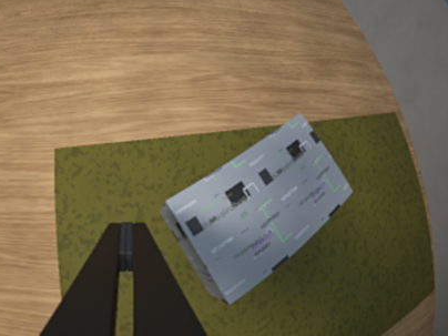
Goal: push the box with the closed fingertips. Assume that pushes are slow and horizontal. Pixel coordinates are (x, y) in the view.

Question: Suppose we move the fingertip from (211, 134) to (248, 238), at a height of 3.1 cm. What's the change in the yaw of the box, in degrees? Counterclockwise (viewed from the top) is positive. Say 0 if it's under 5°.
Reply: 41
